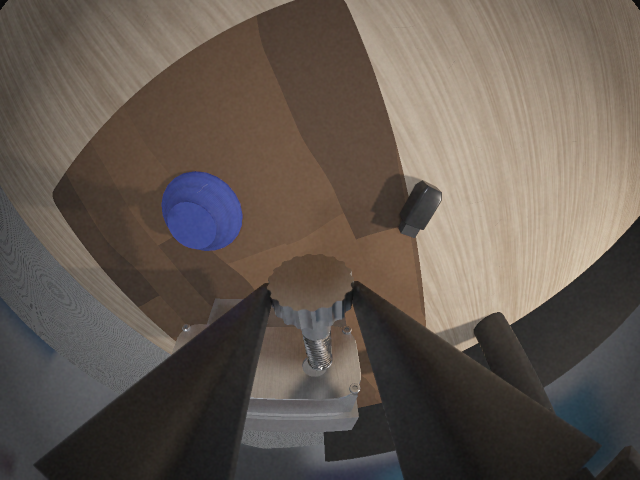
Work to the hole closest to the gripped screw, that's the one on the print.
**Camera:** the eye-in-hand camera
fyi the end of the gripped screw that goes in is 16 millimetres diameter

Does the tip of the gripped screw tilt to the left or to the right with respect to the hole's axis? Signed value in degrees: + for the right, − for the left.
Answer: 3.9
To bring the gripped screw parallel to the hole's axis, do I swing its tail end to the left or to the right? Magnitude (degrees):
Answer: Right, 3.9 degrees
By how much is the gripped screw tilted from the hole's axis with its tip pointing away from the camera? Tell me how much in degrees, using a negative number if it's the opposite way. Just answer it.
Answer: -2.5
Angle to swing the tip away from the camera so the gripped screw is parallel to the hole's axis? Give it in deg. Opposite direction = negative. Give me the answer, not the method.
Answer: 2.5
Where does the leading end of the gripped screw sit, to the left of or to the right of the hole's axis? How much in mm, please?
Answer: Right, 3 mm
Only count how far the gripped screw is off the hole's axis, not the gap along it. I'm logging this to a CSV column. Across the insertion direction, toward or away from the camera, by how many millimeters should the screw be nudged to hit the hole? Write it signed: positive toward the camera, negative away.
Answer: 1
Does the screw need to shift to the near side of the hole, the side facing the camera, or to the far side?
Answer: near
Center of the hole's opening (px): (314, 365)
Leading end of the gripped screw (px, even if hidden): (320, 360)
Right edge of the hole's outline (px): (327, 365)
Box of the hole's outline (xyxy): [302, 354, 327, 376]
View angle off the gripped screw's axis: 30.5 degrees
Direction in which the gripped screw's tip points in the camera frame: [0.06, 0.83, 0.55]
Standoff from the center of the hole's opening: 4 mm
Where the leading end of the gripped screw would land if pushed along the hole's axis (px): (320, 363)
